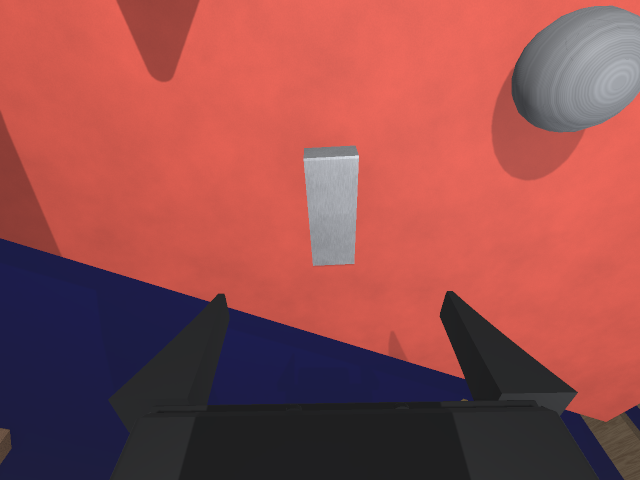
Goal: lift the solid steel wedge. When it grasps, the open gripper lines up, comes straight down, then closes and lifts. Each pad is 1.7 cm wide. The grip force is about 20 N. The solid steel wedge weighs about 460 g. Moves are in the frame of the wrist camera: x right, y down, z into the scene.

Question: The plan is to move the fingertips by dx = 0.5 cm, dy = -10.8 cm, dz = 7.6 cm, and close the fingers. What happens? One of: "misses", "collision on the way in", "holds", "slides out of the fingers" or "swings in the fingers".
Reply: misses

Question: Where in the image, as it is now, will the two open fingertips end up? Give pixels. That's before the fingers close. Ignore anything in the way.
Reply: (264, 133) and (409, 133)

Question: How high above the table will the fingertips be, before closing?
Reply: 1.3 cm

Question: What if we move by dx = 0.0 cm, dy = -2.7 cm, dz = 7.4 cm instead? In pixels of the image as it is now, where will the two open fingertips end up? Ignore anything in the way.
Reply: (256, 246) and (403, 245)

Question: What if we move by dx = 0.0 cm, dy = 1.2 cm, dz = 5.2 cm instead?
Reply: (250, 307) and (412, 305)
